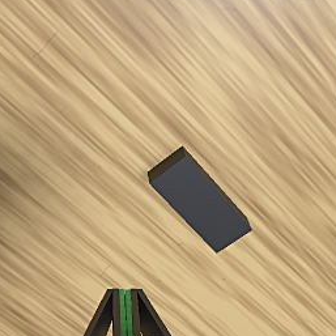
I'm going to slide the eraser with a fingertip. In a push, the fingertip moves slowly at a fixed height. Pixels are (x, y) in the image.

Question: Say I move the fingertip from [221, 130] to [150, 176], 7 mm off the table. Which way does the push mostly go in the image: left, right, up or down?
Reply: left

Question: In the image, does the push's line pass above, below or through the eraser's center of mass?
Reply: Above it

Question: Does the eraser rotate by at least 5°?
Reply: Yes
